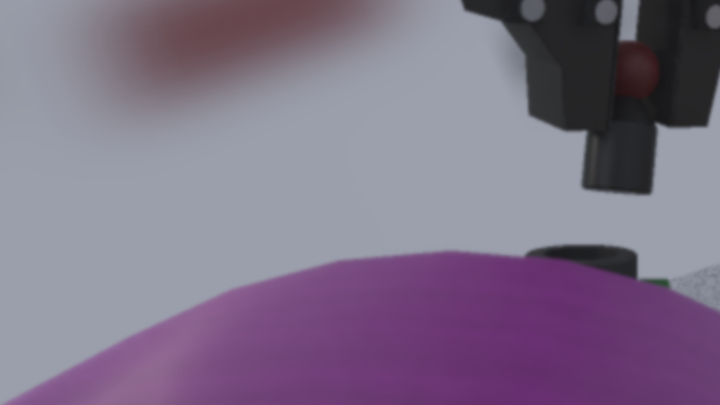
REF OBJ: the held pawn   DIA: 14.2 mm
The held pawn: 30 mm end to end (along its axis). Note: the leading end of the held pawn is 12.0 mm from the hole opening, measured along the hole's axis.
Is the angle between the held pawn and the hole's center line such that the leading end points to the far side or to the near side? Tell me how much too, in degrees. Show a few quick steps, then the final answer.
If it were straight, the held pawn would be seen about 83° from end-on
It's seen about 93° from end-on
Its back end leans 93 - 83 = 10° to the far side, so its leading end points to the near side
Answer: Near side, 10°
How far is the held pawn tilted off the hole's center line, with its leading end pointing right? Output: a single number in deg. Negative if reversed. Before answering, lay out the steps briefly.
Leading end at (616,192)
30 mm back along its center line: (630,43)
If it were straight, that would be at (617,39)
The difference has a component of 14.1 px right
At about 5.02 px/mm, that's 14.1 / 5.02 = 2.8 mm
Its back end leans asin(2.8 / 30) = 5° that way, so its leading end points left
Answer: -5
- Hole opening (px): (581,253)
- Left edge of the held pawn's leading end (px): (583,189)
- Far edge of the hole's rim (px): (581,246)
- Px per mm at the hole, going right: 5.1
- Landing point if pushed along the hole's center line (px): (616,253)
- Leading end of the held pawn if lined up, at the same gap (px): (581,191)
